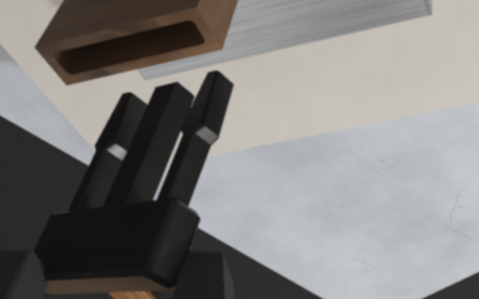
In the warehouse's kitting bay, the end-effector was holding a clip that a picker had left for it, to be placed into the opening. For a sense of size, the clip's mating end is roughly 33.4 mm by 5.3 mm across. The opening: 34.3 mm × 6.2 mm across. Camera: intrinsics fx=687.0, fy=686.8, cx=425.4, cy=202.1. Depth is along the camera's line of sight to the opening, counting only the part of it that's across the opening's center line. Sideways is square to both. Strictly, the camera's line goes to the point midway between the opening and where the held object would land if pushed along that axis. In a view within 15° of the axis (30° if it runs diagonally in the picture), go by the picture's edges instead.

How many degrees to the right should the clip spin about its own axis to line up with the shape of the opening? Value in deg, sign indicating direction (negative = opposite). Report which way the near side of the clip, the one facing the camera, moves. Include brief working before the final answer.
Across its leading end, its midline runs from (166, 82) to (184, 97)
Matched to the opening, that would run from (168, 82) to (182, 97)
So it's rolled about 12° to the left
=> +12

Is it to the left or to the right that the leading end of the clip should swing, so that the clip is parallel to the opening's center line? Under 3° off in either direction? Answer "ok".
ok

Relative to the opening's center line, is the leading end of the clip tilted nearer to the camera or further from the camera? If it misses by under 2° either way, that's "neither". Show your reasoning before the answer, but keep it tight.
Leading end at (175, 89)
30 mm back along its center line: (123, 213)
If it were straight, that would be at (136, 194)
The difference has a component of 27.5 px further from the camera
At about 3.21 px/mm, that's 27.5 / 3.21 = 8.6 mm
Its back end leans asin(8.6 / 30) = 17° that way, so its leading end points nearer to the camera
=> Nearer

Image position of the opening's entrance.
(128, 48)

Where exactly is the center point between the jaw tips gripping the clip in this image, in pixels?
(117, 262)

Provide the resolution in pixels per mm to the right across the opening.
5.1

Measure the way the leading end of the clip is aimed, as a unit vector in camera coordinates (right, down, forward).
[0.17, -0.87, 0.45]

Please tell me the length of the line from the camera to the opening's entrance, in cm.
16.5 cm

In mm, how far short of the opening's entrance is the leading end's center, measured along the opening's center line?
7.7 mm

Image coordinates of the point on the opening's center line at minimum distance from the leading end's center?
(117, 70)

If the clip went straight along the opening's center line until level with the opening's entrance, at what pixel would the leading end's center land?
(184, 67)
